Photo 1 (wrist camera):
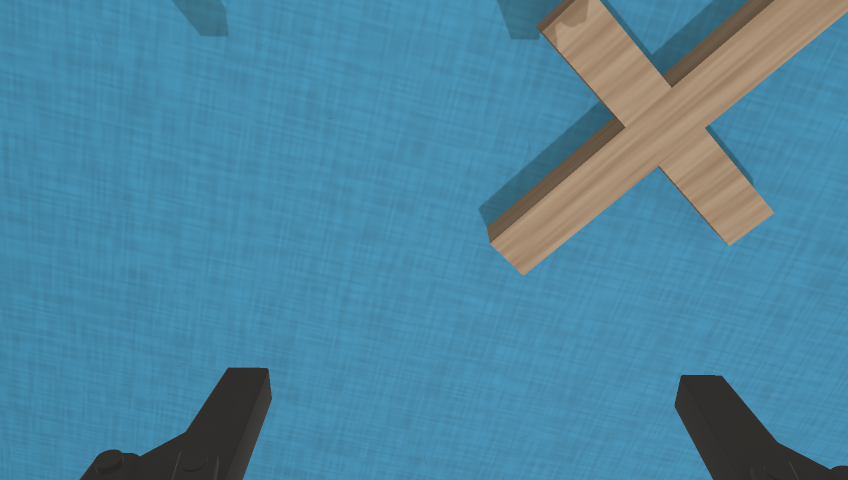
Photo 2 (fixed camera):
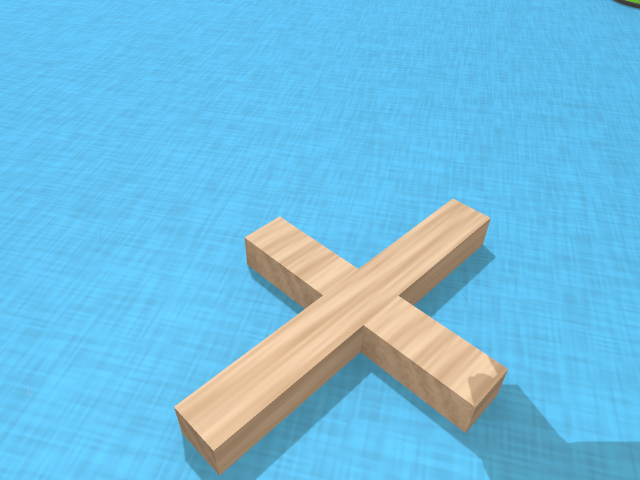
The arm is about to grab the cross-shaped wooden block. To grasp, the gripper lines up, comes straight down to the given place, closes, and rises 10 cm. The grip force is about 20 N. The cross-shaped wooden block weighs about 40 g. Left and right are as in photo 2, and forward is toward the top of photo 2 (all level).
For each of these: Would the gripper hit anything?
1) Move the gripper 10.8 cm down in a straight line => Yes.
